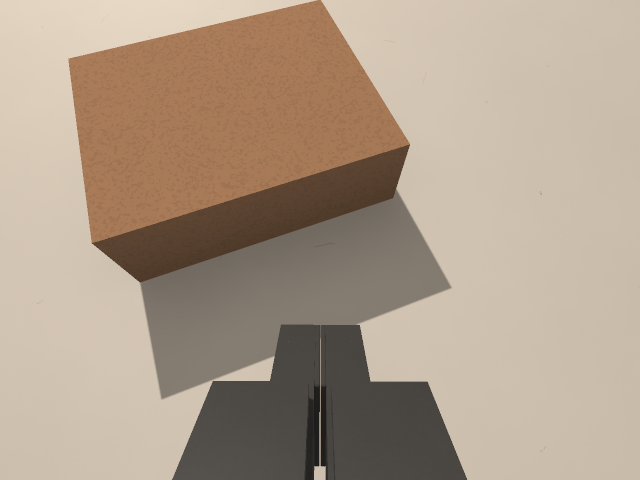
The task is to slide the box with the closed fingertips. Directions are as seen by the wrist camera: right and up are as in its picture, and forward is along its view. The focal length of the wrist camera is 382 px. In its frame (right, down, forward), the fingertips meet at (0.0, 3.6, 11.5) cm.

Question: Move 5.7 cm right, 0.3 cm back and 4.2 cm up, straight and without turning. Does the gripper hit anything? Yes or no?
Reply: No

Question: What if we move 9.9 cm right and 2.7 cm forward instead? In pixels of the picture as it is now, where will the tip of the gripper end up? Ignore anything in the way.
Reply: (586, 336)

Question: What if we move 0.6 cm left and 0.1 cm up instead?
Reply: (299, 356)

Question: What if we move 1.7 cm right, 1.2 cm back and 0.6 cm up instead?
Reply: (381, 350)

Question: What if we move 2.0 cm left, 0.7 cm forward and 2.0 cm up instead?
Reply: (256, 289)

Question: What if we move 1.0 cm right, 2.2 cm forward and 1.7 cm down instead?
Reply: (348, 389)

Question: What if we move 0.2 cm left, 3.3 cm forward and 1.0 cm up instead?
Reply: (315, 307)
